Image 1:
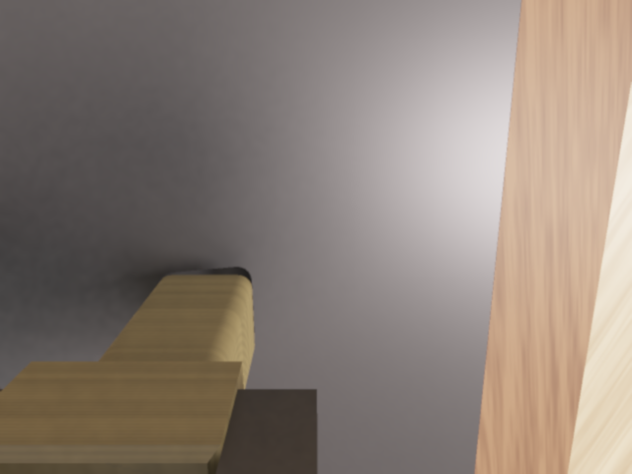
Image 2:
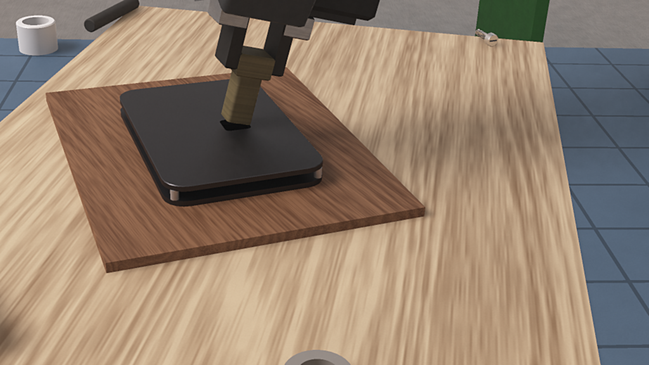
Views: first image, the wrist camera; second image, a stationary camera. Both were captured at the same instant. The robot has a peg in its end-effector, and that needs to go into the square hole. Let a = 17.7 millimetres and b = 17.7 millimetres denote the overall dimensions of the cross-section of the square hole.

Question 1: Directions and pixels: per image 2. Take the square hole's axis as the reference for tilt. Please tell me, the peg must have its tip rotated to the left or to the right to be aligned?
To the right.

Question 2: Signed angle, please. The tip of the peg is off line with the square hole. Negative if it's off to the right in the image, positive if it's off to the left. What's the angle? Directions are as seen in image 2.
14°

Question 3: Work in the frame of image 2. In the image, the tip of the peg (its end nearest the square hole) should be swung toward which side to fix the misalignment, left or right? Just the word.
right

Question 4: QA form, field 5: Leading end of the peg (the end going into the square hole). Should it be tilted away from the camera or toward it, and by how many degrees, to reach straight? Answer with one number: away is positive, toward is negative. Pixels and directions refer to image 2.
7°

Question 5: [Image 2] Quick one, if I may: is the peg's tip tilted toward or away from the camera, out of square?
Toward

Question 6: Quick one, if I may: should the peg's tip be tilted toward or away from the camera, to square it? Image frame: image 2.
Away

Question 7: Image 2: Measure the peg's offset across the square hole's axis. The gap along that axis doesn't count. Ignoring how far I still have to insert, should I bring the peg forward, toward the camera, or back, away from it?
I should bring it back.
